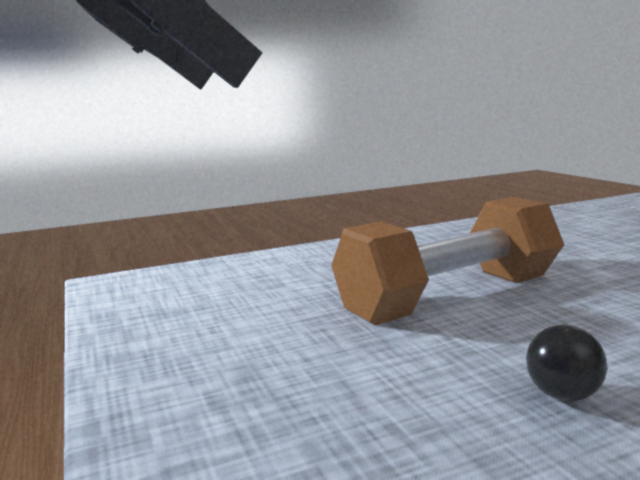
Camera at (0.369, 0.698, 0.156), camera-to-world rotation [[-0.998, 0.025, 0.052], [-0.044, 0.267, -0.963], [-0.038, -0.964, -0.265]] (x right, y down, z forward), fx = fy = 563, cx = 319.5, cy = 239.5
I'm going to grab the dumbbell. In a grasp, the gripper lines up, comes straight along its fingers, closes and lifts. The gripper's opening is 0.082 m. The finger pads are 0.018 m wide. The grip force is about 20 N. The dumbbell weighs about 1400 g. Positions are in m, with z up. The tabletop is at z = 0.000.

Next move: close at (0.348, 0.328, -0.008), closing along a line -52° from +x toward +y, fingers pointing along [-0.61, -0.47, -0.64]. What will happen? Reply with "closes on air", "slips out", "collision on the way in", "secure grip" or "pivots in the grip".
collision on the way in
